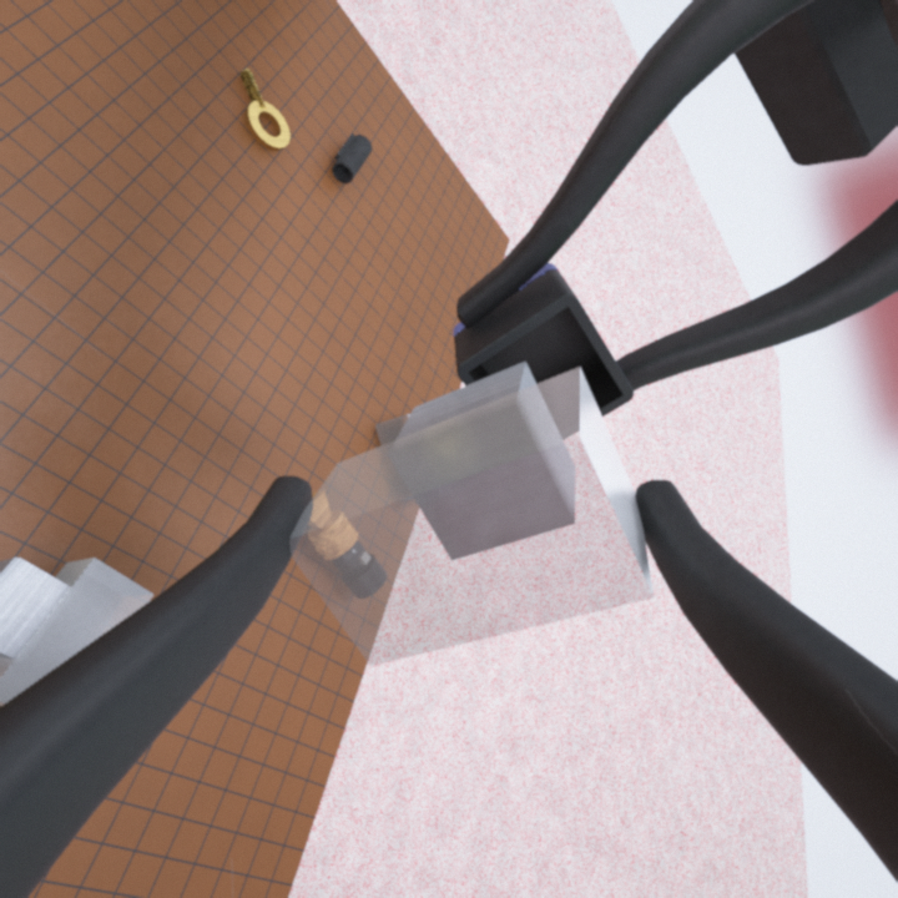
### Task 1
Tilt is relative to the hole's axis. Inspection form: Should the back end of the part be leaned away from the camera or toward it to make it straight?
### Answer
The back end should be leaned 6° away from the camera.
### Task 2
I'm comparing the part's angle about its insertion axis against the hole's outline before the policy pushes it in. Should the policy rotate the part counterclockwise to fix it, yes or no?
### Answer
Yes.
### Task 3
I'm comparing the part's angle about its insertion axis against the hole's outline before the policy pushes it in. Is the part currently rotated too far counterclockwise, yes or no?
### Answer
No.
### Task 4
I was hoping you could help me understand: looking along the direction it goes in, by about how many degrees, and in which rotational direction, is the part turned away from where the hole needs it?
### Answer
8° clockwise
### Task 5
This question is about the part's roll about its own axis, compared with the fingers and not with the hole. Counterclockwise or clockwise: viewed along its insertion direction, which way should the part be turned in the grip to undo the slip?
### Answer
It should be turned clockwise in the grip.
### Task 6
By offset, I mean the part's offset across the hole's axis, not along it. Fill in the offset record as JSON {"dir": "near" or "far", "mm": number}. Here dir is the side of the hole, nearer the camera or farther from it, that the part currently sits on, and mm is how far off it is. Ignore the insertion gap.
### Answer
{"dir": "far", "mm": 1}
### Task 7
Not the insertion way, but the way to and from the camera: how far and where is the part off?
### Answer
1 mm too far from the camera
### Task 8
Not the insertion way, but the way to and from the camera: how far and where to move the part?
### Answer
1 mm closer to the camera
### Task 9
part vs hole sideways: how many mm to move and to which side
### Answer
16 mm, right
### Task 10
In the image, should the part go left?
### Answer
No
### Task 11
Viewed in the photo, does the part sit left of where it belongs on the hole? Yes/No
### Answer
Yes
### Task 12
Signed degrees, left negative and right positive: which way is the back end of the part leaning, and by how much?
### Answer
-11°
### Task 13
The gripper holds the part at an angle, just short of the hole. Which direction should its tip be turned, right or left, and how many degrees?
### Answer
Left, 11 degrees
